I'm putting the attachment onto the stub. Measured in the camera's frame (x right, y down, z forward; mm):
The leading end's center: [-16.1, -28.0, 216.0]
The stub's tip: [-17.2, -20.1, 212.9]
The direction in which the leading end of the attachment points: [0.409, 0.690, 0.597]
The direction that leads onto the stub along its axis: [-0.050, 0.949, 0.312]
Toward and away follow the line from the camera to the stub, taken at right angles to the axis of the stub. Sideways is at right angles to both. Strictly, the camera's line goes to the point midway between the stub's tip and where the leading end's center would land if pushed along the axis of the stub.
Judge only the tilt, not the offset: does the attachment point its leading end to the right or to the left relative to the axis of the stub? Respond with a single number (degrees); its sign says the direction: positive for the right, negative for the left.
28
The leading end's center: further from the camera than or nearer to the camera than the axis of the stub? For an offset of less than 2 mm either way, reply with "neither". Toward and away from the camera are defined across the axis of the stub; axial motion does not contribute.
Further
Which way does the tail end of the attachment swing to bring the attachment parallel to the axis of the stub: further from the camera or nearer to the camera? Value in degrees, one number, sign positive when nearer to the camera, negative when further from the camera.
-21
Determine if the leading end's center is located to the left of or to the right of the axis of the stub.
Right
